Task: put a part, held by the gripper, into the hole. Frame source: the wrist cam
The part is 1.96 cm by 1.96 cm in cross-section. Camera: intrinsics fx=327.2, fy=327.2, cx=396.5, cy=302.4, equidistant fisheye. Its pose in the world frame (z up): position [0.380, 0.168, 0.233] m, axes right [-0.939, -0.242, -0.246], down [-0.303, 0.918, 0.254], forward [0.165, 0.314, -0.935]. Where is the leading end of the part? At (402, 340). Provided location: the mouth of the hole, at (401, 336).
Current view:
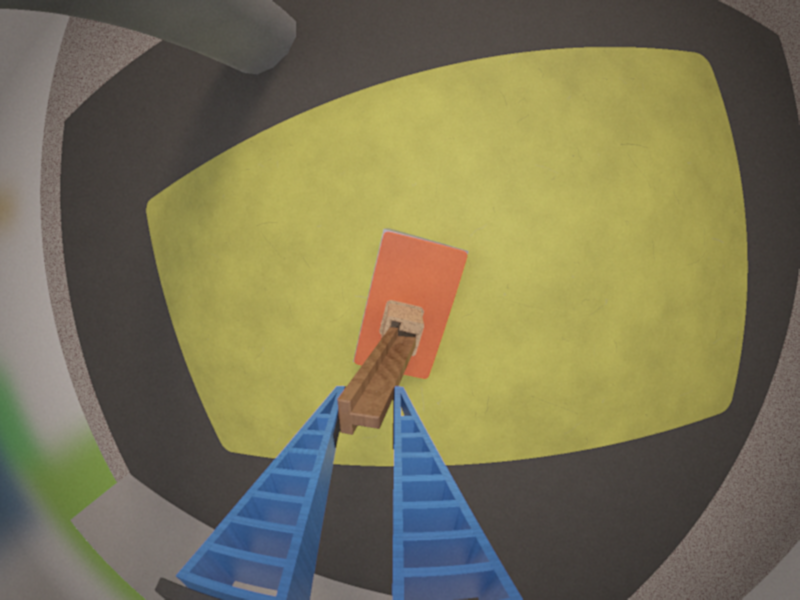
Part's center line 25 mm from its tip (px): (395, 354)
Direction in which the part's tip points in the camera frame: [0.21, -0.25, 0.94]
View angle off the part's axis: 24°
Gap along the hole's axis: 2.7 mm
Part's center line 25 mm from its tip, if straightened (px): (403, 357)
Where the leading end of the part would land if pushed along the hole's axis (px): (402, 339)
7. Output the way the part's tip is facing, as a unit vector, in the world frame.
[0.03, 0.01, -1.00]
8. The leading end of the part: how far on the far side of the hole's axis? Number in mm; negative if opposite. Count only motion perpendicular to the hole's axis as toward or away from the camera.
2.0
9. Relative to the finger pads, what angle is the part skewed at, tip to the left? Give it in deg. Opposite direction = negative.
-12
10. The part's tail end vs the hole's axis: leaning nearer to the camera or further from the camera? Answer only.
Nearer
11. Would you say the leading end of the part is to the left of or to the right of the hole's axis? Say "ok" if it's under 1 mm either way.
ok
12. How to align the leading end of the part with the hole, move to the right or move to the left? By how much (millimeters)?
0.4 mm left
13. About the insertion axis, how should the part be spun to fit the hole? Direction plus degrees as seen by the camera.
CW 14°
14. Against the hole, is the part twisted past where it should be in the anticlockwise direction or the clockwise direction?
anticlockwise
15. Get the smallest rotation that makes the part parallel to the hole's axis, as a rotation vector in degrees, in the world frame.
[-1, -13, 0]
